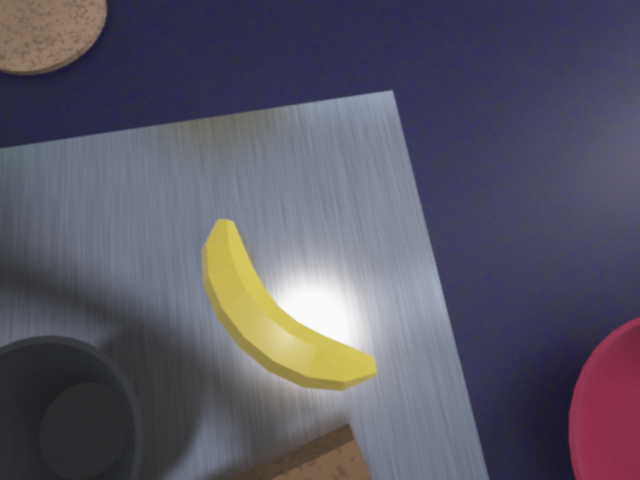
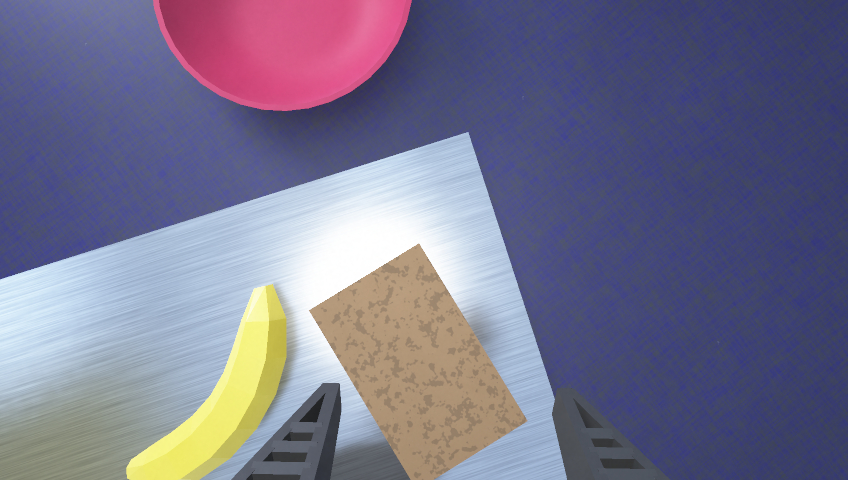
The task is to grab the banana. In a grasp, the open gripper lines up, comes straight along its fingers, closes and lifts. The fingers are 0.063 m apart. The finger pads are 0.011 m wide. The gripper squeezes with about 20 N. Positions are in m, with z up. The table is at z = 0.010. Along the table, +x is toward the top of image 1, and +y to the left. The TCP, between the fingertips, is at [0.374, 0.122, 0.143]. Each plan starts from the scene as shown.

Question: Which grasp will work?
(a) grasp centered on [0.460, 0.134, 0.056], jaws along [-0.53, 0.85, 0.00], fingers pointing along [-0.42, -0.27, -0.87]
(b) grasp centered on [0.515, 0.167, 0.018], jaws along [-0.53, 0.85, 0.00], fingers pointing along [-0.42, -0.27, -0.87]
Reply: (b)

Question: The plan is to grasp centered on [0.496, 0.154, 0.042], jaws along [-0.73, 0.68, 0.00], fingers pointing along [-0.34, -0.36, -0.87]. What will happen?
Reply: The fingers miss it, and close on air.

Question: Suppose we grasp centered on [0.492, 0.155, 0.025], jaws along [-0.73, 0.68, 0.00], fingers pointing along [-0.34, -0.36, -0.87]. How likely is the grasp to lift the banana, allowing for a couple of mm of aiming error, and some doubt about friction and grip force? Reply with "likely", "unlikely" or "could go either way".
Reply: could go either way

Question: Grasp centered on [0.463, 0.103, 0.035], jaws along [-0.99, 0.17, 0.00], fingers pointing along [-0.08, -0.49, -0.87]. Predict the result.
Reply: A finger hits the box on the way in.

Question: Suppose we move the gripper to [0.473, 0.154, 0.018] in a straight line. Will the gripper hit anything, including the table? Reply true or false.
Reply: true
